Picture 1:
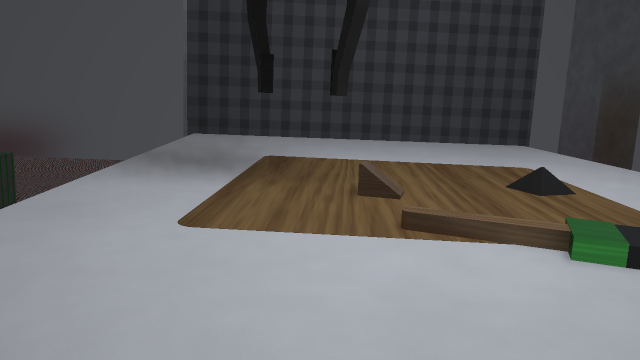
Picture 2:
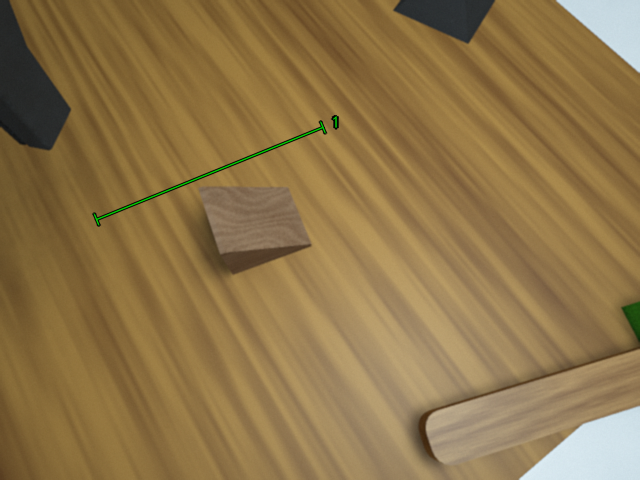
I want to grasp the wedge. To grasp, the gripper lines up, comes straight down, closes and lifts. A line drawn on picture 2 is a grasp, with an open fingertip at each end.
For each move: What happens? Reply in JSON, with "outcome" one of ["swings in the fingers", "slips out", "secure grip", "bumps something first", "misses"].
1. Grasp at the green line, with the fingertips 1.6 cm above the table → {"outcome": "misses"}
